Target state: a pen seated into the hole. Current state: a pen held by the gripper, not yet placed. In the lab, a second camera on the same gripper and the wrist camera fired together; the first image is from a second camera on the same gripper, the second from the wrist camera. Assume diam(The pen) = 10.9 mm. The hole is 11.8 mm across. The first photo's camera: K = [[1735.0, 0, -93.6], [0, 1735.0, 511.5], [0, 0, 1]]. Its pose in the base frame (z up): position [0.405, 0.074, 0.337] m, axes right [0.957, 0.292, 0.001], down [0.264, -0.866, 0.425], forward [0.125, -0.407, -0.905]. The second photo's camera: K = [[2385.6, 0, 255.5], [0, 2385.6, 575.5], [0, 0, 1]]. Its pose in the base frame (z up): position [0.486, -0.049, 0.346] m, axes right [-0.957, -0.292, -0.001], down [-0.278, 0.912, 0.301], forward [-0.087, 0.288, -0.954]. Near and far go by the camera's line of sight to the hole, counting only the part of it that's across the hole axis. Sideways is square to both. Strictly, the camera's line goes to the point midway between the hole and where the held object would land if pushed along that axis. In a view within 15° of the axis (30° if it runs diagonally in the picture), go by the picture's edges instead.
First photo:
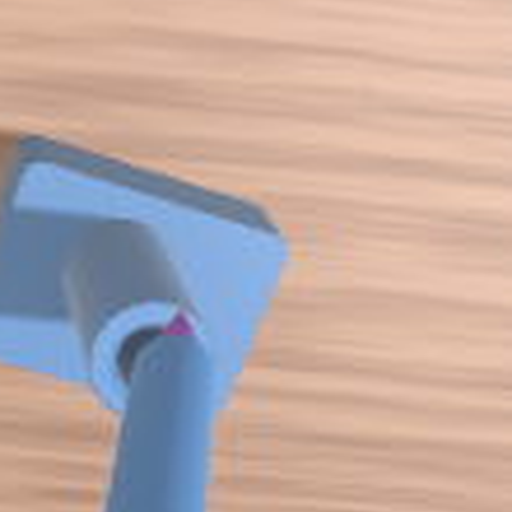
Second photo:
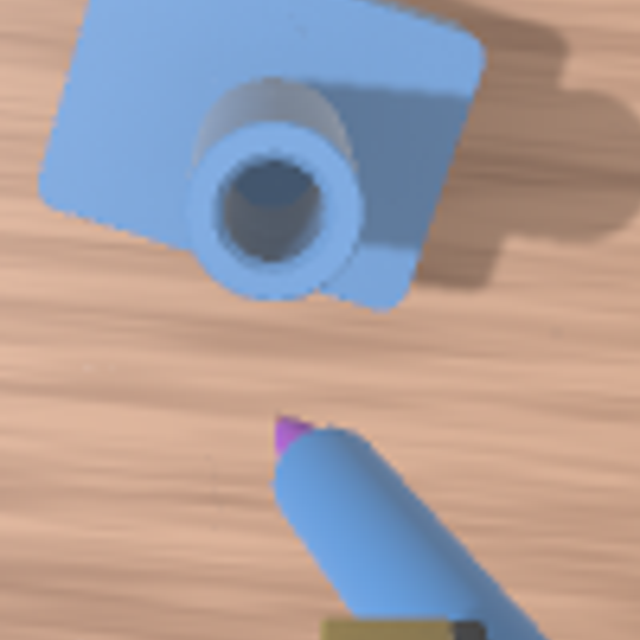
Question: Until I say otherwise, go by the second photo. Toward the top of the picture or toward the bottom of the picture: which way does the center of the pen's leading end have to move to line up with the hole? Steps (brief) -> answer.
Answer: Leading end at (278, 419), hole at (274, 213)
Gap along the axis ≈ 27.3 mm
Pushed straight in, it lands at (276, 363)
Its miss has a component of 150.5 px toward the bottom of the picture
Scale that way ≈ 8.5 px/mm
Offset = 150.5 / 8.5 = 17.7 mm
So: Up
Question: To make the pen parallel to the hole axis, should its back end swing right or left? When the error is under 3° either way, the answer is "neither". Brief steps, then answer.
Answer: Leading end at (278, 419)
50 mm back along its center line: (388, 556)
If it were straight, that would be at (283, 556)
The difference has a component of 105.5 px right
At about 11.52 px/mm, that's 105.5 / 11.52 = 9.2 mm
Its back end leans asin(9.2 / 50) = 11° that way, so its leading end points left
So: Left
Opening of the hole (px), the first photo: (152, 363)
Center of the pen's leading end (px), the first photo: (181, 313)
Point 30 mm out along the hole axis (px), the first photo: (178, 434)
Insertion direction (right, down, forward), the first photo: [0.00, -0.43, 0.91]
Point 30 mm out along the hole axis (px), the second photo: (276, 258)
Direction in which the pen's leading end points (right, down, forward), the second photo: [-0.18, -0.30, 0.94]
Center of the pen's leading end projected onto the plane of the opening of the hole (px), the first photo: (156, 258)
